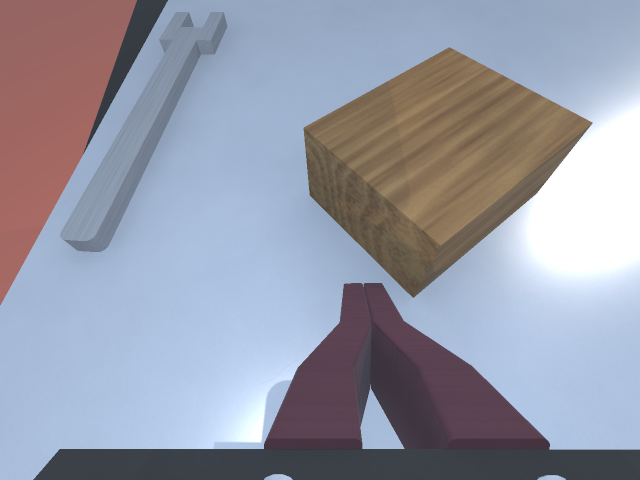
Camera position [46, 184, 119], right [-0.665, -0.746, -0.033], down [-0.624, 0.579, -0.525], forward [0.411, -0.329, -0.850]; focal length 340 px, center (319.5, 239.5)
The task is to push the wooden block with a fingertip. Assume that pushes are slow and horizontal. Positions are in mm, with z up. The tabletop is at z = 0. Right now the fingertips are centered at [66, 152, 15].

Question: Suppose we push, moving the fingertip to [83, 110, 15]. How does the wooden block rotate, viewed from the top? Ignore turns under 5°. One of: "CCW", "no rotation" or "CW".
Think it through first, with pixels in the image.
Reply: The push goes from [362, 313] to [410, 208].
In the image, it goes mostly up.
The center of mass is at [432, 164]. Projected to the push's height, it's at [430, 170].
The push's line passes through the center of mass.
Pushing up, through the center of mass, slides it with almost no turn.
Answer: no rotation

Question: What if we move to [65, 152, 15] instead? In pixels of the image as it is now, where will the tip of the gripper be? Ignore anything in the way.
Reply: [366, 317]

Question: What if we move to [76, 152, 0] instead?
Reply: [339, 307]

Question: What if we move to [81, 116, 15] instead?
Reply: [403, 221]

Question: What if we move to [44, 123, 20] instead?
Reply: [483, 299]
